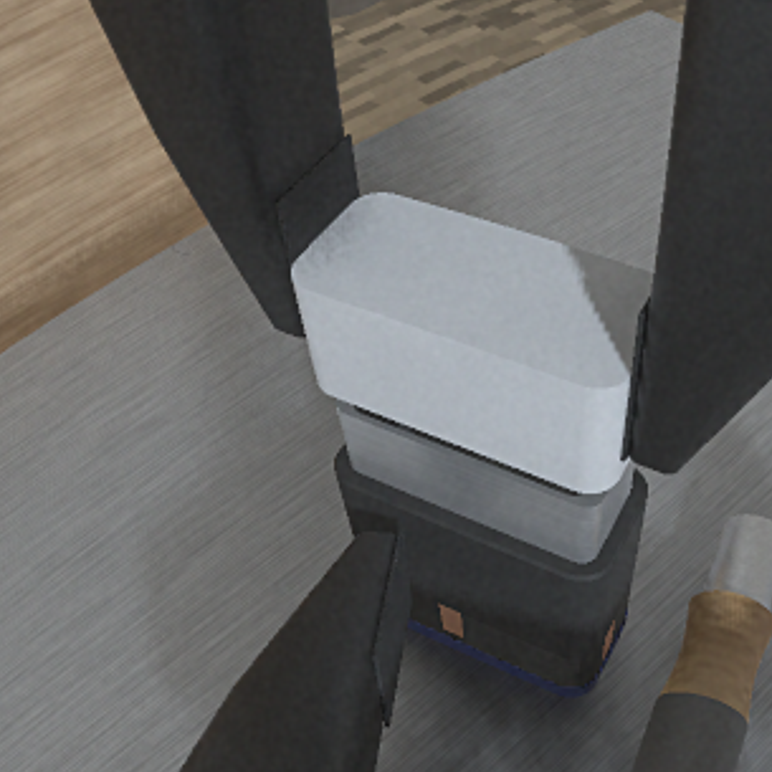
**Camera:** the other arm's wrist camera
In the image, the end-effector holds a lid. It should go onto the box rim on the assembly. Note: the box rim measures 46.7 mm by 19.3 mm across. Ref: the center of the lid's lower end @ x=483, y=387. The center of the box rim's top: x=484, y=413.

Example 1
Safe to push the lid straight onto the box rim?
Yes. It's lined up and straight, so guide it straight on.
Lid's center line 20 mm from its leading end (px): x=478, y=291
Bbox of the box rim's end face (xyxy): [328, 329, 645, 513]
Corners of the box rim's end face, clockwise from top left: x=390, y=329, x=645, y=421, x=596, y=513, x=328, y=407
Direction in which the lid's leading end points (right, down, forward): [-0.02, 0.58, 0.82]
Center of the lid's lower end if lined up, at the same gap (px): x=483, y=387
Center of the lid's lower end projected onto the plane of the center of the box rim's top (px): x=484, y=413
